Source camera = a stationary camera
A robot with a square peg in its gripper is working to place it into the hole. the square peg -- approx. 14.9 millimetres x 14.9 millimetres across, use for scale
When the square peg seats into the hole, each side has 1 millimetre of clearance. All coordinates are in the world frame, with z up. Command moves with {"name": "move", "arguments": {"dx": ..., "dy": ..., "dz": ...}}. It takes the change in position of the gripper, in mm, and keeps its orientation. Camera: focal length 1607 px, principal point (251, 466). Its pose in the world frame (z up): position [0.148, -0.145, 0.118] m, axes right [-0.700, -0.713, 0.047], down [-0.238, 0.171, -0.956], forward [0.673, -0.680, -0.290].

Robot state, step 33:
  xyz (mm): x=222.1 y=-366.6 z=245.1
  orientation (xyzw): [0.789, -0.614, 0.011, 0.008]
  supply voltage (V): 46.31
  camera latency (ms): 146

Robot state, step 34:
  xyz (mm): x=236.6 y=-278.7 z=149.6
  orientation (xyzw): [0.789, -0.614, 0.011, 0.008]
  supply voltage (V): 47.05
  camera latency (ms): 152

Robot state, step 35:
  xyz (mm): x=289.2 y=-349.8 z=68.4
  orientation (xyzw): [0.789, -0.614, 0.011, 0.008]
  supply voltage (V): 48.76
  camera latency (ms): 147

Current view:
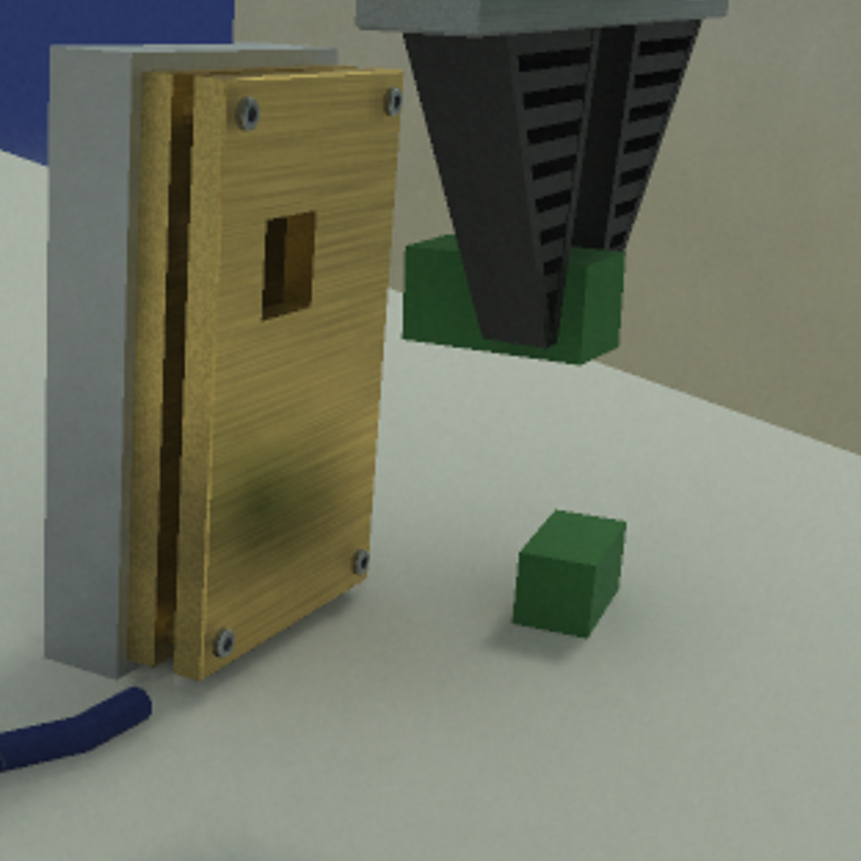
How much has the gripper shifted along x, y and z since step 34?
x=52.6 y=-71.1 z=-81.2
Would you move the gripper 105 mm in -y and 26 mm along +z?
{"name": "move", "arguments": {"dx": 0.0, "dy": -105.0, "dz": 26.0}}
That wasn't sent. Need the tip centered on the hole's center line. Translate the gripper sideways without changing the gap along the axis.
{"name": "move", "arguments": {"dx": 0.4, "dy": -1.7, "dz": -0.3}}
